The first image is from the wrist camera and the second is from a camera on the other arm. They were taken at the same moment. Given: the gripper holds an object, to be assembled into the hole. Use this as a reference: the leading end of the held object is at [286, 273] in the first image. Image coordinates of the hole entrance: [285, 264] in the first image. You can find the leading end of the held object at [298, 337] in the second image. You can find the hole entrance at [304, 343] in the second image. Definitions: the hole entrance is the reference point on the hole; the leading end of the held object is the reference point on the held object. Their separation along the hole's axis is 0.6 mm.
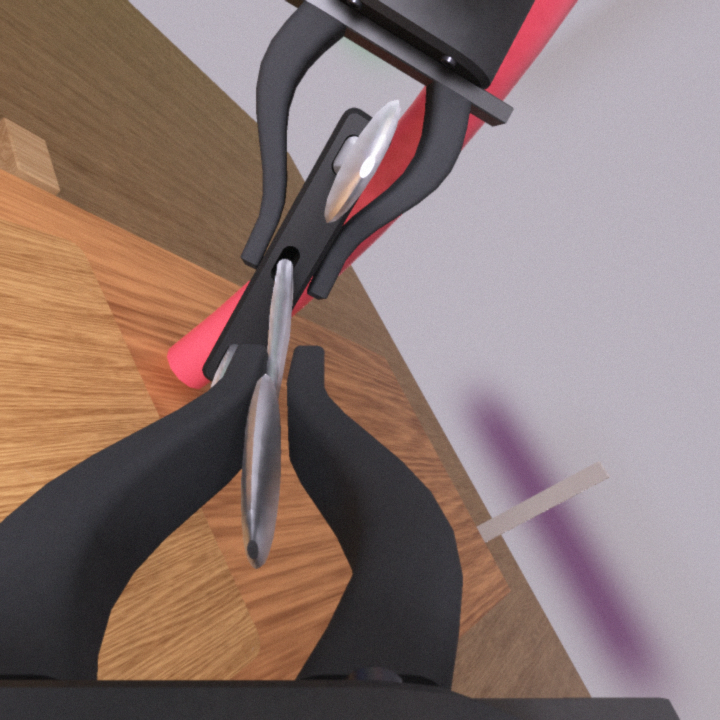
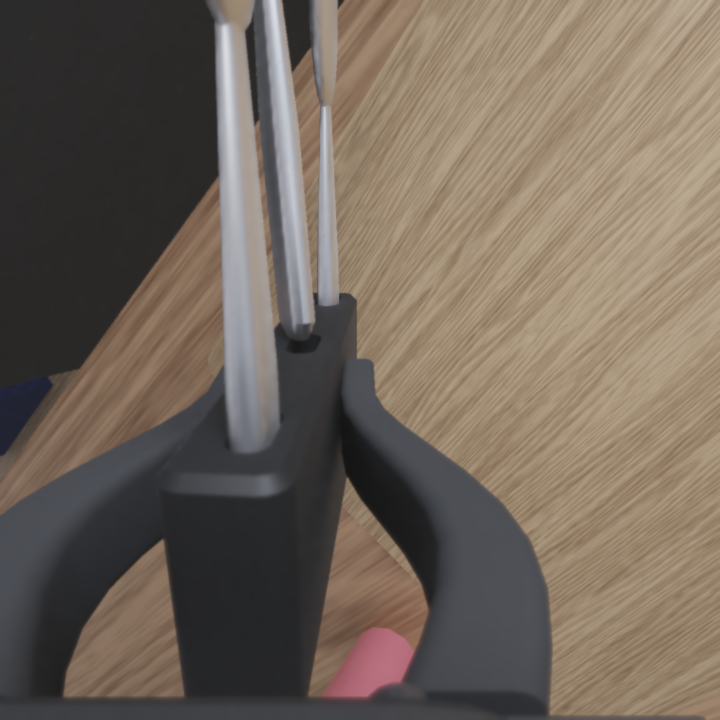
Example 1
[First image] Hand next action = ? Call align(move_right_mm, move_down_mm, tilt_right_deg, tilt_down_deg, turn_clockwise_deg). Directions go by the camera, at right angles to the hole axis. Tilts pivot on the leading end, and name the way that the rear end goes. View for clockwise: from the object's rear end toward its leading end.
align(-0.2, -3.0, -1, -6, 31)

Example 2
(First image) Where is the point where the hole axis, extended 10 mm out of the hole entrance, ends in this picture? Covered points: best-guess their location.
[283, 270]

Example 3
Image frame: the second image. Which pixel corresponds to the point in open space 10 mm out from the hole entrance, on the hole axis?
[302, 297]

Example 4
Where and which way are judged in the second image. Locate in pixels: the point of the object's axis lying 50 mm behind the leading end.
[274, 89]

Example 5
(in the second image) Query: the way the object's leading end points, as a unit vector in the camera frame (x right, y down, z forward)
[0.06, 0.97, 0.25]

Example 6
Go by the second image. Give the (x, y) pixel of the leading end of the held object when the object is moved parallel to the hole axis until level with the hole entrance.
[298, 339]

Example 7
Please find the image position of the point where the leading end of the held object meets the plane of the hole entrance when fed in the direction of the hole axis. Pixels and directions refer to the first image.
[286, 273]

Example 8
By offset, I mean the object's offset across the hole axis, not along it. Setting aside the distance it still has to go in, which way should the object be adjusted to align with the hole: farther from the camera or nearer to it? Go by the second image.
Nearer

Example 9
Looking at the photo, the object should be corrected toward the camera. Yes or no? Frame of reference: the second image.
Yes
